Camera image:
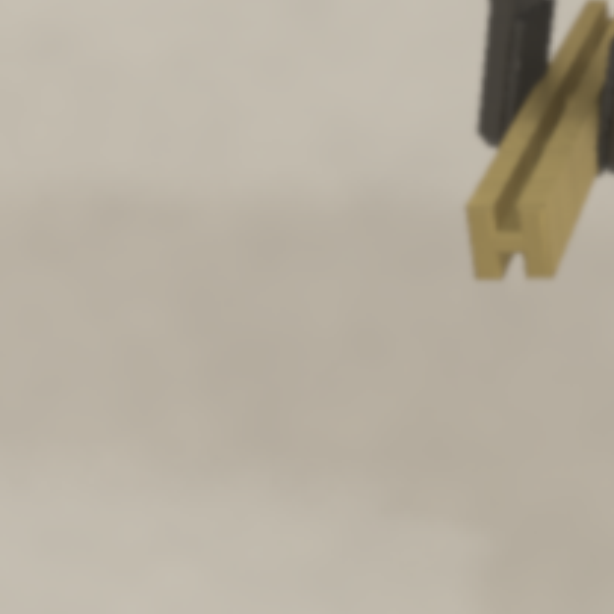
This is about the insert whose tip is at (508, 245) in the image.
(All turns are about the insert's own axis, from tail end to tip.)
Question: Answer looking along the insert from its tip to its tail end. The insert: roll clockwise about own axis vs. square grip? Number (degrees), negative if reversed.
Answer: -12

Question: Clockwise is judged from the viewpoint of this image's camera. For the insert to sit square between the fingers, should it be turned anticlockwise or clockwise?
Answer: Clockwise
